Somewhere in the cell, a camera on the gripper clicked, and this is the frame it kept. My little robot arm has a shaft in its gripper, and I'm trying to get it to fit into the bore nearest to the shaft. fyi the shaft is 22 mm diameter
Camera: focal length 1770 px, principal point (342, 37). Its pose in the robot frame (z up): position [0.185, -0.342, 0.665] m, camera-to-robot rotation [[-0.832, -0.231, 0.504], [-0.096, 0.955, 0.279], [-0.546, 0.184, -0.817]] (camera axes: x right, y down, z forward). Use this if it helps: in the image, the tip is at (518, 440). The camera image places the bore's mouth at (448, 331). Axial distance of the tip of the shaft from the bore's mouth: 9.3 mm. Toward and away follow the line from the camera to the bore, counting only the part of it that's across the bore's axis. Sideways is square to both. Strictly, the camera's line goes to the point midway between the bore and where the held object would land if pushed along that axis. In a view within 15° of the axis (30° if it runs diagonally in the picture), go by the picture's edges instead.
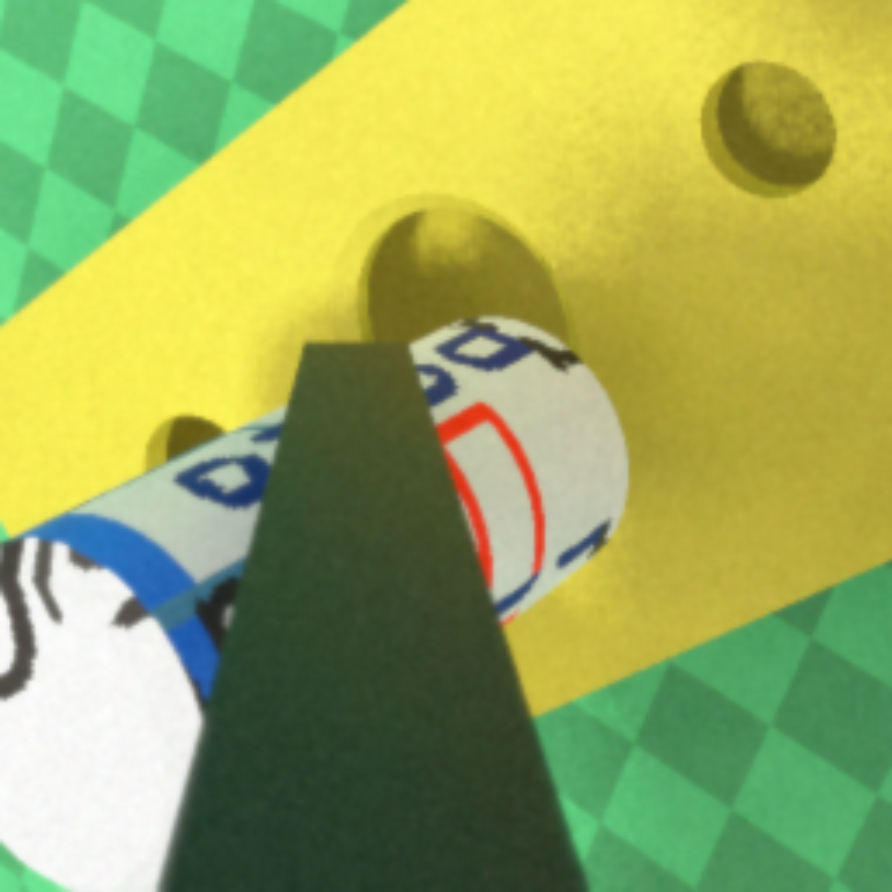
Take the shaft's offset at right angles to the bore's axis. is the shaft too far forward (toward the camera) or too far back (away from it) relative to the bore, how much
too far forward, 6 mm
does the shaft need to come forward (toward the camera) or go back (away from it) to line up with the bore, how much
back, 6 mm
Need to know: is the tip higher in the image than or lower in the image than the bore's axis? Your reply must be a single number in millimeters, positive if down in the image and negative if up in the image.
11
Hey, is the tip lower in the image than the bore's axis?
yes
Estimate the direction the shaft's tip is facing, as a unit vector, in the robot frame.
[-0.05, 0.05, -1.00]
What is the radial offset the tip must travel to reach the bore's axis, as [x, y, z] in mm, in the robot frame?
[12.4, -2.4, 0.0]
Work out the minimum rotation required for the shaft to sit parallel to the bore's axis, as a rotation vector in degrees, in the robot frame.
[-3, -3, 0]
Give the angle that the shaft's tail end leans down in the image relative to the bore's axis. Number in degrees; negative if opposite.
-4
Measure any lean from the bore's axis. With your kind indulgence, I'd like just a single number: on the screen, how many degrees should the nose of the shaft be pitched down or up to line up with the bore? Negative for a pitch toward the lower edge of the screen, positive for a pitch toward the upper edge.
+4°
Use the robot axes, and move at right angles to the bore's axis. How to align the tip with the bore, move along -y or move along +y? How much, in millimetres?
-y, 2 mm
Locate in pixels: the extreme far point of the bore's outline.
(372, 388)
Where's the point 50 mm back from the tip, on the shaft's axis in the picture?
(108, 693)
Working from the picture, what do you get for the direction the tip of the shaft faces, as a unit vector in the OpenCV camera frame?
[0.58, -0.12, 0.81]
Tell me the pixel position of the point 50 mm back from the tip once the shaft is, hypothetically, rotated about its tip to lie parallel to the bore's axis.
(134, 746)
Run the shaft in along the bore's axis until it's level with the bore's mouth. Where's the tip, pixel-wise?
(567, 401)
